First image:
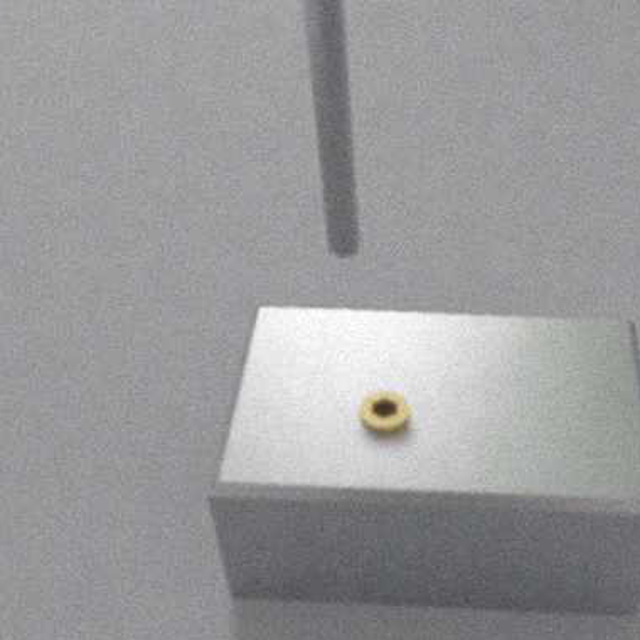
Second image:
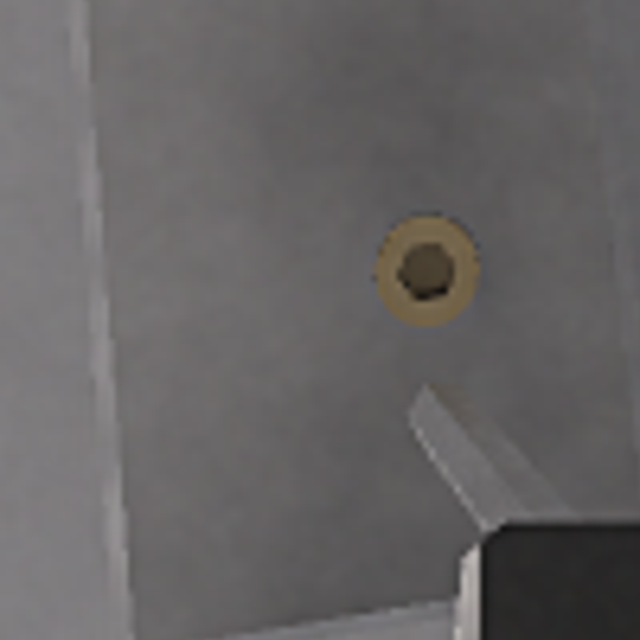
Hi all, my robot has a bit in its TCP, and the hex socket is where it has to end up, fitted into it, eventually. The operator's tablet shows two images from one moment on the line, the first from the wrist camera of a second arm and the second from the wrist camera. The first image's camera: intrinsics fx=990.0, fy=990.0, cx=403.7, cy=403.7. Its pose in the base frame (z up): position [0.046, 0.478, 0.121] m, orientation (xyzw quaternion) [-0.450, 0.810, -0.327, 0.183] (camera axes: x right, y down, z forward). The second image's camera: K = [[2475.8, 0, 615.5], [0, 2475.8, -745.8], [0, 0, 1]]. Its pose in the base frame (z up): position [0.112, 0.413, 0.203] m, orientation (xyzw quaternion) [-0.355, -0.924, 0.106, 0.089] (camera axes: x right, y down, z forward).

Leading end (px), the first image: (344, 249)
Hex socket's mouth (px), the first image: (384, 408)
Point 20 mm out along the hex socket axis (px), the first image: (381, 291)
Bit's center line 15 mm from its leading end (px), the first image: (335, 142)
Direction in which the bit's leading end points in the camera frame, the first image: [0.01, 0.61, 0.80]
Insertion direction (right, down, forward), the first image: [0.00, 0.70, 0.72]
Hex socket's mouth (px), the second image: (427, 271)
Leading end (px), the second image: (439, 413)
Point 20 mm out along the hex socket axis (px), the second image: (432, 317)
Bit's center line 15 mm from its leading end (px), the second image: (481, 465)
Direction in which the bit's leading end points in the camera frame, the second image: [-0.21, 0.27, 0.94]
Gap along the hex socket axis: 26 mm
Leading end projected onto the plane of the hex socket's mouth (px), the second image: (431, 338)
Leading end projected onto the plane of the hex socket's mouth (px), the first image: (353, 406)
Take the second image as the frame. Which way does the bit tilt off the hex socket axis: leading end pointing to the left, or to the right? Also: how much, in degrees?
7° left
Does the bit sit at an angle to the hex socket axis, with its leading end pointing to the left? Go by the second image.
Yes
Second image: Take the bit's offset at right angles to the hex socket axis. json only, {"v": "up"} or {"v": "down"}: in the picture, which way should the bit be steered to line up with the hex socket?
{"v": "up"}
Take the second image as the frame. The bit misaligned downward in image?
Yes
